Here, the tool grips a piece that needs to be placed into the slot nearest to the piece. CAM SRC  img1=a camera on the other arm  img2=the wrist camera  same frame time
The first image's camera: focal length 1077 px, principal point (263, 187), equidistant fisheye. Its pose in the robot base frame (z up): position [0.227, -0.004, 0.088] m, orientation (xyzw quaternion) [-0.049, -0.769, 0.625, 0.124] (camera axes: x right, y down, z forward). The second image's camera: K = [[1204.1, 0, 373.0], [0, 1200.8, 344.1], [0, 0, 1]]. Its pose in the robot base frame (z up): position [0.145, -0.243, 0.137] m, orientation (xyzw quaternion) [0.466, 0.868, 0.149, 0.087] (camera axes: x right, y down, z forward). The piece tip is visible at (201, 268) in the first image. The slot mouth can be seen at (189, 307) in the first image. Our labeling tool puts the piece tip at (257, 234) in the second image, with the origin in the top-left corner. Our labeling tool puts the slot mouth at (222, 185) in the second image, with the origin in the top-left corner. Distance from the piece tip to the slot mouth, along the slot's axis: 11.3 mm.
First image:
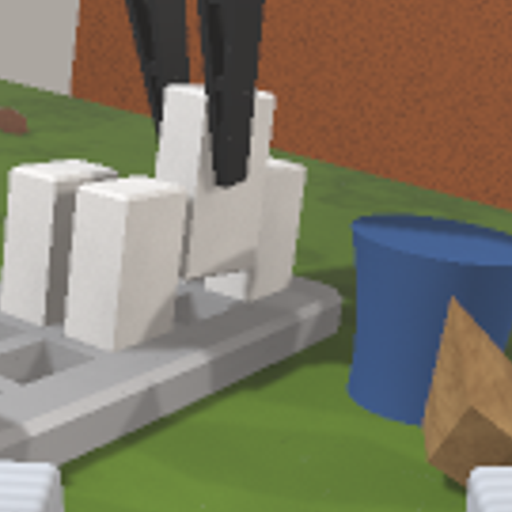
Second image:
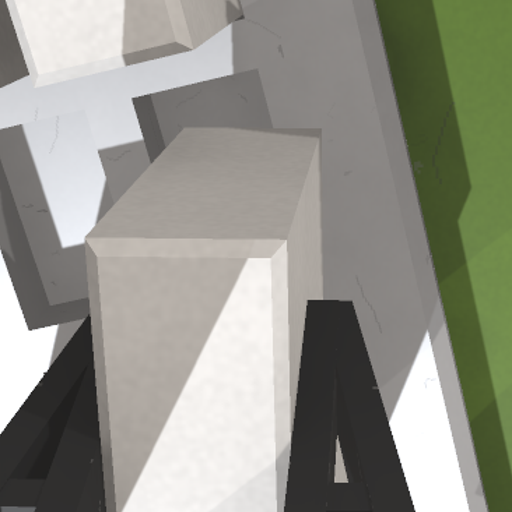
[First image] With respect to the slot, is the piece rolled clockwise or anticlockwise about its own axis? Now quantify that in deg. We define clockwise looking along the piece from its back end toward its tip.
13.4° clockwise

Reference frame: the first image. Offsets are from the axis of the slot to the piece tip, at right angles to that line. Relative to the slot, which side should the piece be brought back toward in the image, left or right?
Left

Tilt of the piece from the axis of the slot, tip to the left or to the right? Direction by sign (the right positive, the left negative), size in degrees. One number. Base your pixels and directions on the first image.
0.5

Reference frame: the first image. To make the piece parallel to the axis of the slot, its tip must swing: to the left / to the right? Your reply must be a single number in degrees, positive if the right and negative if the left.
-0.5

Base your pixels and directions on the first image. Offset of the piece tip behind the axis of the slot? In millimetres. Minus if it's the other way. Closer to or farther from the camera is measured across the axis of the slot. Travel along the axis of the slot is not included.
-5

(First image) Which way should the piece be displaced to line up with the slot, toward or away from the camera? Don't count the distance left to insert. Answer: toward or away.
away
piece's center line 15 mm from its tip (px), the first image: (208, 205)
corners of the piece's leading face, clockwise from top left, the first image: (153, 267), (215, 258), (248, 270), (185, 280)
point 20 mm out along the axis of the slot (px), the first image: (199, 226)
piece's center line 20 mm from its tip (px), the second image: (231, 297)
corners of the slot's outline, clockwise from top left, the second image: (131, 98), (257, 68), (309, 269), (190, 295)
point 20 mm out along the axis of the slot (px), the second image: (194, 232)
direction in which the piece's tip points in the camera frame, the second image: [0.02, -0.35, 0.94]
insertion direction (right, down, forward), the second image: [0.01, -0.34, 0.94]
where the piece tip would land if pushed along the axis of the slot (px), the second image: (268, 208)
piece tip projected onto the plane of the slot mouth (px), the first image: (195, 315)
